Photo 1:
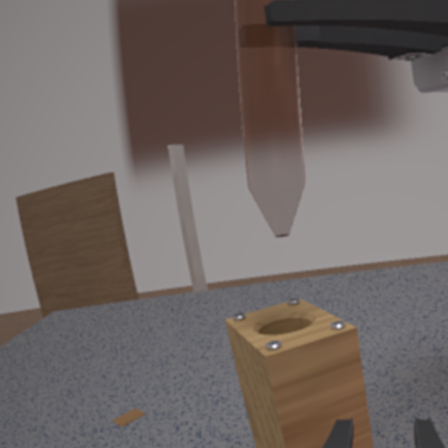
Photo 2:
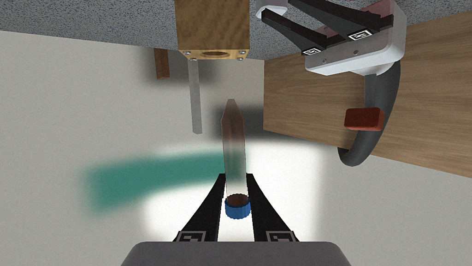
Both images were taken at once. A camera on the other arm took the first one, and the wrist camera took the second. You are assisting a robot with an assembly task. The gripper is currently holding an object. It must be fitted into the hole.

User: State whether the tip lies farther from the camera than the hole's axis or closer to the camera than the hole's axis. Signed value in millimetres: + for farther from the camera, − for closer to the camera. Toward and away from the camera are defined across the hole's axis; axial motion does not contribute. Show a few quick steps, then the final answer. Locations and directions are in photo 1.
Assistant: Photo 1: tip at (282, 235), hole at (284, 322)
Photo 2: tip at (231, 98), hole at (215, 55)
Let g be the gap along the axis, d the offset away from photo 1's camera, and s the offset to the right in photo 1
s ≈ 4.7 mm
In photo 1 it looks 32.6 mm out along the axis: 0.95 g + 0.32 d = 32.6
In photo 2 it looks 13.3 mm across the axis (right is positive): -0.96 d + 0.28 s = 13.3
Solving: g = 38.5 mm, d = -12.5 mm
So: -12.5

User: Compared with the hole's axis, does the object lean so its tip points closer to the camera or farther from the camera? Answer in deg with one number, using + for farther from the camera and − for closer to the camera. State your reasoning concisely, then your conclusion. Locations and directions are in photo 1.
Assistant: If it were straight, the object would be seen about 81° from end-on
It's seen about 80° from end-on
Its back end leans 81 - 80 = 1° closer to the camera, so its tip points farther from the camera
So: +1

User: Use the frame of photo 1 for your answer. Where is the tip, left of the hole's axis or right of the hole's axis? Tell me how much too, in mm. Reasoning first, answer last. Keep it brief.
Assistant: Tip at (282, 235), hole at (284, 322)
Gap along the axis ≈ 38.6 mm
Pushed straight in, it lands at (297, 330)
Its miss has a component of 11.4 px right
Scale that way ≈ 2.41 px/mm
Offset = 11.4 / 2.41 = 4.7 mm
So: 4.7 mm right

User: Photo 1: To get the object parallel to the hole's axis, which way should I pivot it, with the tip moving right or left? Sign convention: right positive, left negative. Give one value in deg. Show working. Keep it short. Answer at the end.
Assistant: Tip at (282, 235)
50 mm back along its center line: (270, 103)
If it were straight, that would be at (264, 104)
The difference has a component of 5.7 px right
At about 2.71 px/mm, that's 5.7 / 2.71 = 2.1 mm
Its back end leans asin(2.1 / 50) = 2° that way, so its tip points left
So: +2
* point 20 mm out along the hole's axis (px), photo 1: (276, 277)
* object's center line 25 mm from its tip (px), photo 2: (232, 125)
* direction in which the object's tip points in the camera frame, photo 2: [-0.06, -0.98, -0.19]
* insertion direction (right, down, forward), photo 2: [-0.02, -0.98, -0.22]
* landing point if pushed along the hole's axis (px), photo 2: (229, 54)

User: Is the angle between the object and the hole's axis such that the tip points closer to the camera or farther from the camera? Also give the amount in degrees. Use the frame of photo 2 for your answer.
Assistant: 2° farther

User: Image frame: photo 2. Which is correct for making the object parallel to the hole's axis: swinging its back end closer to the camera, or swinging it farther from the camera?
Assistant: farther
